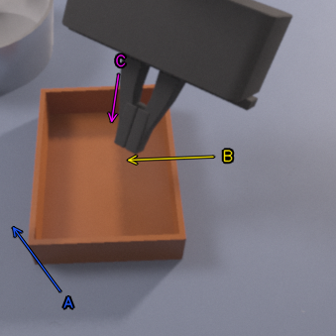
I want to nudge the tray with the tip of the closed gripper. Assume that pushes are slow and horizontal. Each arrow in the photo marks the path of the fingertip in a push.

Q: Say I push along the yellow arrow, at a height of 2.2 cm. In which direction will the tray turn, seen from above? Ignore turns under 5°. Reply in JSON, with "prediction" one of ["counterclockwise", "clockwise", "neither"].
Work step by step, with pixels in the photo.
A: The push goes from [213, 156] to [128, 160].
In the photo, it goes mostly left.
The center of mass is at [106, 171]. Projected to the push's height, it's at [105, 162].
The push's line passes through the center of mass.
Pushing left, through the center of mass, slides it with almost no turn.
Answer: {"prediction": "neither"}
